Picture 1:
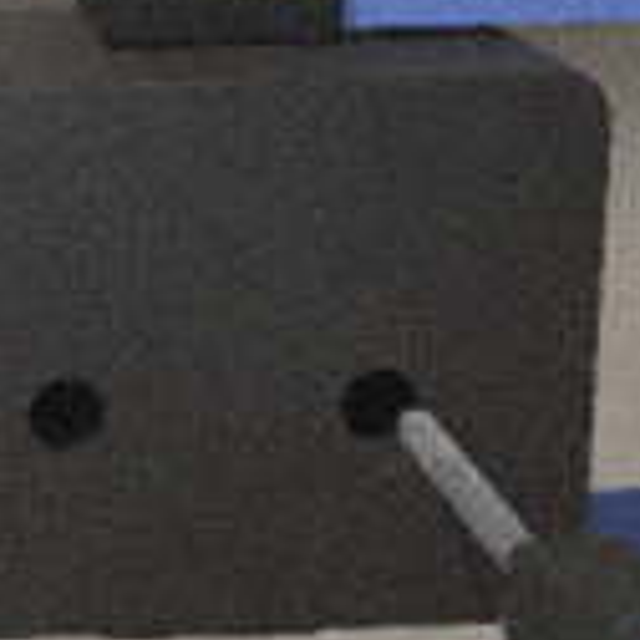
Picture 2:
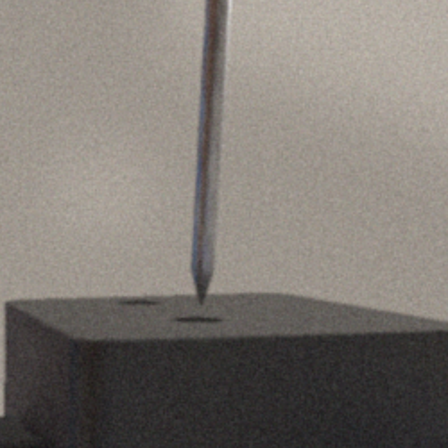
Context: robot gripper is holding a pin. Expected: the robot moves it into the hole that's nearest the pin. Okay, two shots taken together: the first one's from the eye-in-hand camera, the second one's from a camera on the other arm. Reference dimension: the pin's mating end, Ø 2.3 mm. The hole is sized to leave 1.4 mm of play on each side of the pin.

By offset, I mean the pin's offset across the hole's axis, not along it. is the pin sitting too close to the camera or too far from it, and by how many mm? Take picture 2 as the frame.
too close to the camera, 1.2 mm

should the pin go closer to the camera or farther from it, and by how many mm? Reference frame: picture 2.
farther from the camera, 1.2 mm

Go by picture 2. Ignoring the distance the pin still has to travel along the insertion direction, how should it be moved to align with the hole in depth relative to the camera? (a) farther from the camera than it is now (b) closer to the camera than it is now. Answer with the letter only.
a
